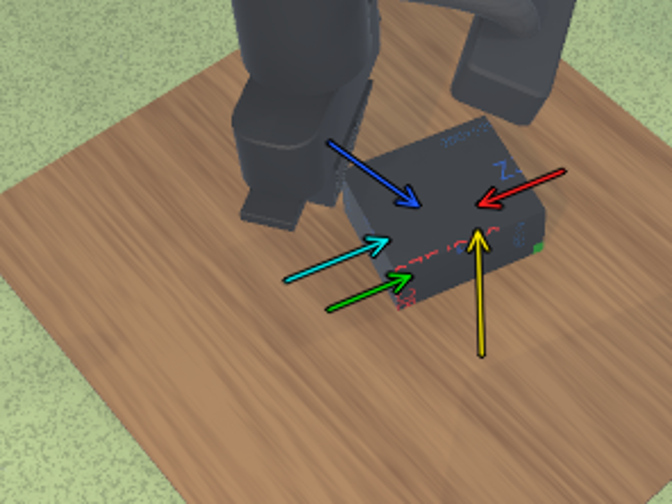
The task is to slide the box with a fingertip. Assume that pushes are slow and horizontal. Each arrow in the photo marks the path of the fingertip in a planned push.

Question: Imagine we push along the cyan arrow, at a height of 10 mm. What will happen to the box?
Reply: It slides along with almost no turn.
